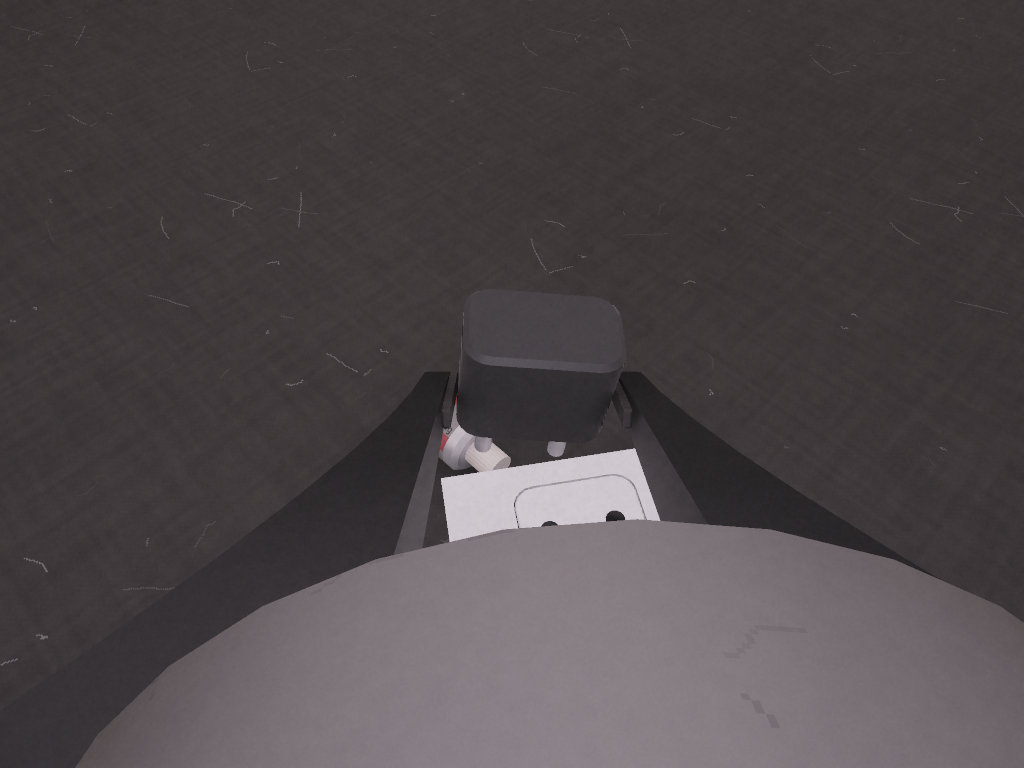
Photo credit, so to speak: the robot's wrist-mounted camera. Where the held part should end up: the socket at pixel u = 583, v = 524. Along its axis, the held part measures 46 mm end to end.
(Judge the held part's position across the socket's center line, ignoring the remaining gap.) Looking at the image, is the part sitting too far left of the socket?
Yes
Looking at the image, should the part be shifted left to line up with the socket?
No
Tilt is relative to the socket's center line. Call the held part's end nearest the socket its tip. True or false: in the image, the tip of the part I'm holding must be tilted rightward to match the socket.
True
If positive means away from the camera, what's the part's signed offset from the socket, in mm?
+5.4 mm
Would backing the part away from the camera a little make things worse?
Yes
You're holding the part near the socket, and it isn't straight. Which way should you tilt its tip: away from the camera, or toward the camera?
away
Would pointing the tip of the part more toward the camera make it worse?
Yes
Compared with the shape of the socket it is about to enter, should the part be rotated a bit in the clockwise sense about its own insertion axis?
No
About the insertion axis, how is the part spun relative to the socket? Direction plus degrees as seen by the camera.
CW 10.2°
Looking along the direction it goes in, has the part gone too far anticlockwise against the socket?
No
